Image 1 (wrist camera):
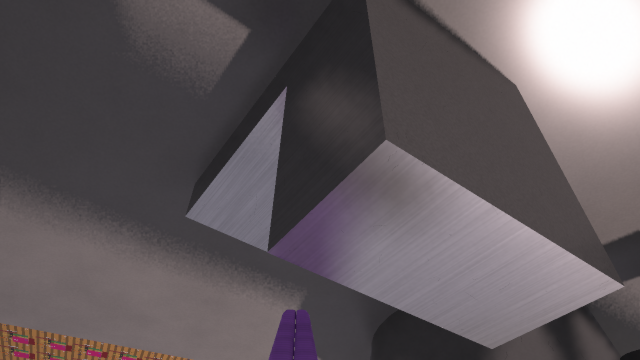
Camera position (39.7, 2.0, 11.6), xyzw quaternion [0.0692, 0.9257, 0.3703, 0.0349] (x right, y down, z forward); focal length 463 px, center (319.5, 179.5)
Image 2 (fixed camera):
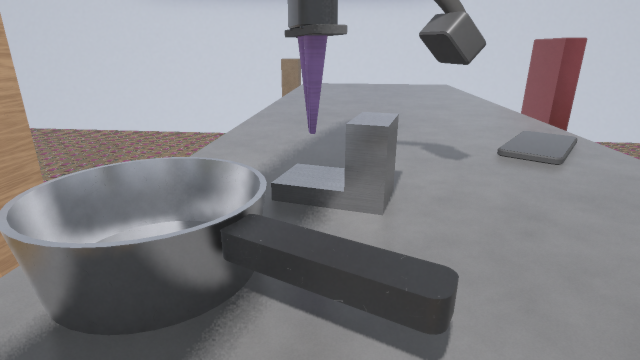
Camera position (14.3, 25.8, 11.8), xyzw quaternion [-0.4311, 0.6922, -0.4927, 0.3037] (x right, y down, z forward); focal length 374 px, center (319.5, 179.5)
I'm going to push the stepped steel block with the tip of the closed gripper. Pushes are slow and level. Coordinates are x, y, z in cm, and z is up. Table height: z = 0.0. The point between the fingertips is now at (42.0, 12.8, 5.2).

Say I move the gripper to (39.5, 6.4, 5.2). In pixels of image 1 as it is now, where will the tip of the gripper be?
(376, 97)

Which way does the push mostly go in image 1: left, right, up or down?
up

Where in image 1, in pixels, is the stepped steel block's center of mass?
(379, 161)

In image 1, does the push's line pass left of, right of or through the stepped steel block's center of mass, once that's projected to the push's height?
Left of it

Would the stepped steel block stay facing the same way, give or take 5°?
No
